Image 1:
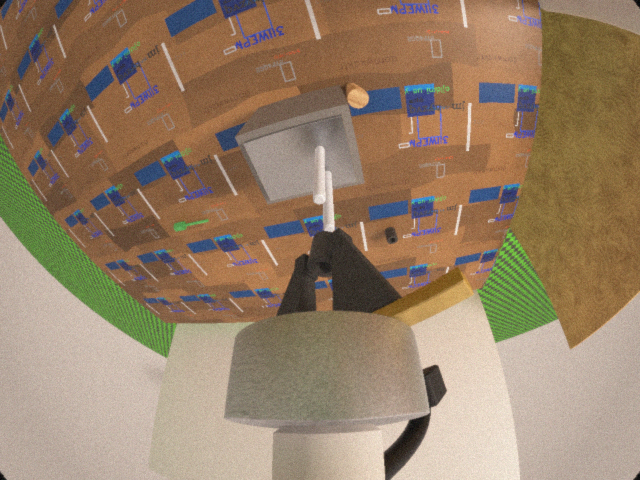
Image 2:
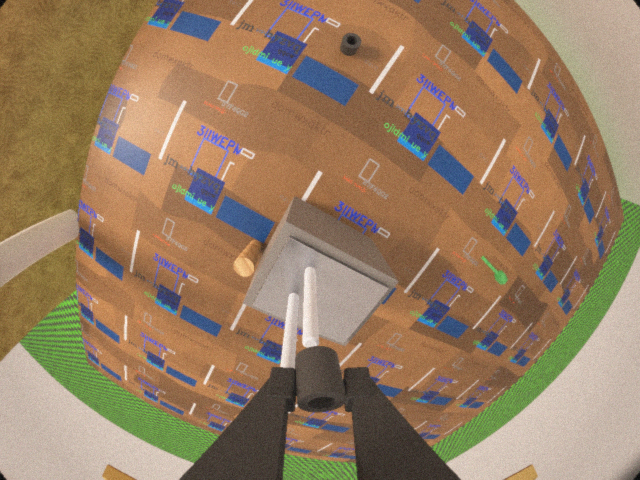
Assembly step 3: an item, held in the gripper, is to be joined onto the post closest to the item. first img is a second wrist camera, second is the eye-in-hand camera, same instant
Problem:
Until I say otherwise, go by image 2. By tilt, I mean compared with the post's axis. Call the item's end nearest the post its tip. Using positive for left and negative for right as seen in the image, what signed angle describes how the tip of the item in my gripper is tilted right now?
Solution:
4°
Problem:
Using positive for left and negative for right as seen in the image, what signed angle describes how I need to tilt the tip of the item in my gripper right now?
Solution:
-4°
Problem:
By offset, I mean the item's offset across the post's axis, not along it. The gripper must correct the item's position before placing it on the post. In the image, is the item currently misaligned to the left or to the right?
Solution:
To the right
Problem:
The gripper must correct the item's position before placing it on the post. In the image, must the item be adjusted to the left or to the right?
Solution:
To the left
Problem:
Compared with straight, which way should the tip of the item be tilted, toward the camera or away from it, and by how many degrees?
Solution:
Away from the camera, 6°
